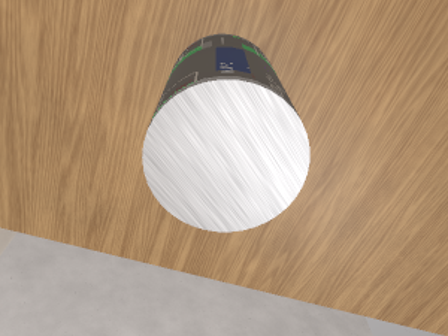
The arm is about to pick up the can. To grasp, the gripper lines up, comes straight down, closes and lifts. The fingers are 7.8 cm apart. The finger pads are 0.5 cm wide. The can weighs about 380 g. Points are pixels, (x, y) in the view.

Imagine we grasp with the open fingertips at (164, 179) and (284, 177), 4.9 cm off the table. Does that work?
No
